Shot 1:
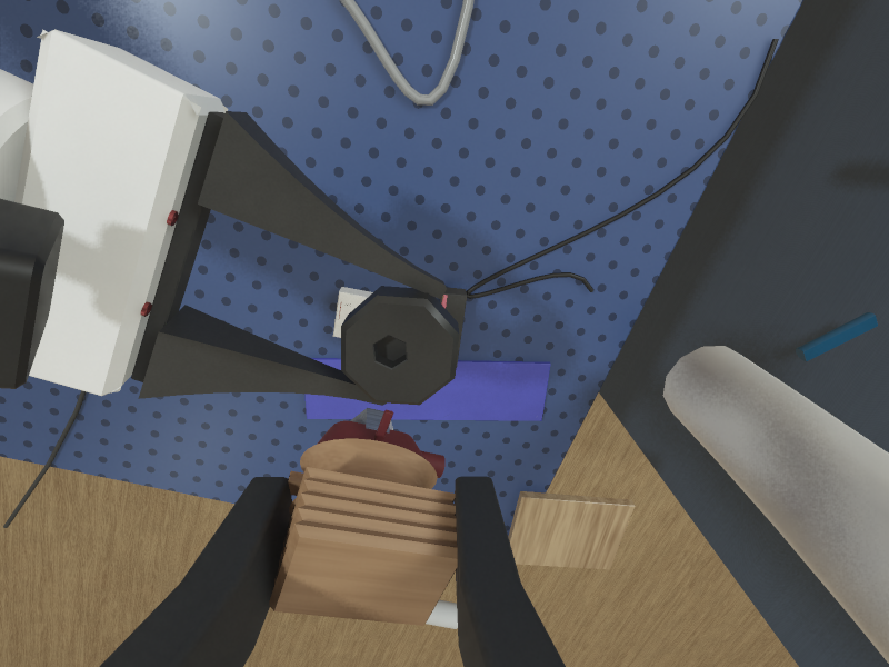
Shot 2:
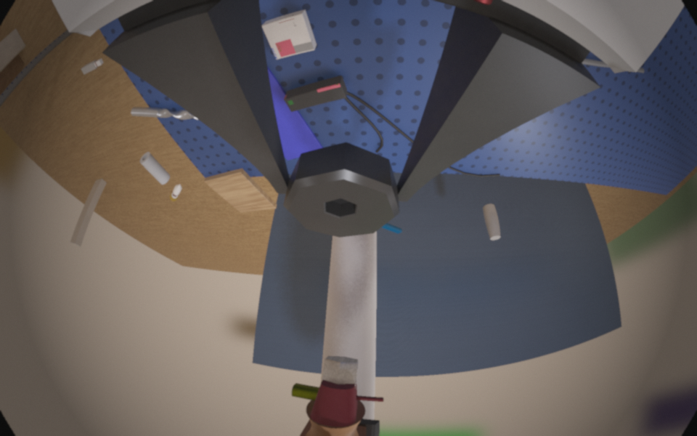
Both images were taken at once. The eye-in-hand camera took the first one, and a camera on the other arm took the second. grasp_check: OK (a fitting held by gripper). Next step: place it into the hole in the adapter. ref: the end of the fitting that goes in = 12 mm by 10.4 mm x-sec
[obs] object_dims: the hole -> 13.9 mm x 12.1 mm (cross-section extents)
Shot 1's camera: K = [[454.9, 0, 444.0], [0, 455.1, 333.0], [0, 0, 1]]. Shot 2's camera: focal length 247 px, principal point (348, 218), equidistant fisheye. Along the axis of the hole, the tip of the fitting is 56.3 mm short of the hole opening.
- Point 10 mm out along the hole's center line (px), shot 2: (338, 231)
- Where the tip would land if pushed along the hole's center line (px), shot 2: (348, 208)
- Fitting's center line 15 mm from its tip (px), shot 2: (337, 401)
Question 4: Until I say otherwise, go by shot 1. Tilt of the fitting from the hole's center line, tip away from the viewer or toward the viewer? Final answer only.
Toward
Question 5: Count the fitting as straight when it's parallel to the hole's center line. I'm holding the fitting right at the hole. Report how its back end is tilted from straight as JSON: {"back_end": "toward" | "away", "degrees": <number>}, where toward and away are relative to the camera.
{"back_end": "away", "degrees": 5.1}
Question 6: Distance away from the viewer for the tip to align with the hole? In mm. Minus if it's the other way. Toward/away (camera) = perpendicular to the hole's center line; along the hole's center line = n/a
3
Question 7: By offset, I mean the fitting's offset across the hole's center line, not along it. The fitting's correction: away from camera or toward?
Away from the camera.
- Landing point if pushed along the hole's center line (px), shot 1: (392, 344)
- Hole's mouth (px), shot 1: (390, 352)
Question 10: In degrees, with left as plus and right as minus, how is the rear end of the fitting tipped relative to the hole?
-7.9°
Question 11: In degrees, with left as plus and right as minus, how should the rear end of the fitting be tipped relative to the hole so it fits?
+7.9°
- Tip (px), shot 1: (372, 424)
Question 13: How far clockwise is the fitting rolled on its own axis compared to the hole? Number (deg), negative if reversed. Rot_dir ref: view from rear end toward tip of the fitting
-6.7
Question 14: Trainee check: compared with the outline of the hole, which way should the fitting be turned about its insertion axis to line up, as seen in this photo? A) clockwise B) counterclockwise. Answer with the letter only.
A
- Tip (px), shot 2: (342, 359)
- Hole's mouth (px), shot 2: (340, 209)
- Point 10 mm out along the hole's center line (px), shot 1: (387, 363)
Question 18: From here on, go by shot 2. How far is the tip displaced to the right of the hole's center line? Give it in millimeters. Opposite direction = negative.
3
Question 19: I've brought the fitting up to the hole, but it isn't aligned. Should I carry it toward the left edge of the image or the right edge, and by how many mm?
The left edge, 3 mm
